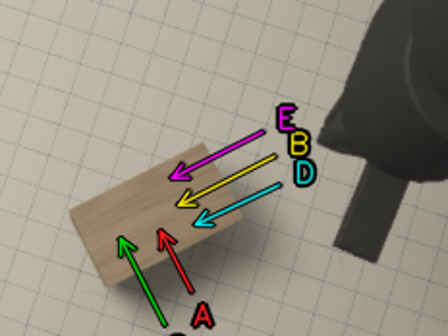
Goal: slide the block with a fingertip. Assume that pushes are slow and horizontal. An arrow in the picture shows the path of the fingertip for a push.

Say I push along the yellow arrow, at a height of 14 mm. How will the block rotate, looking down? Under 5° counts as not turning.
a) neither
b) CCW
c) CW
a
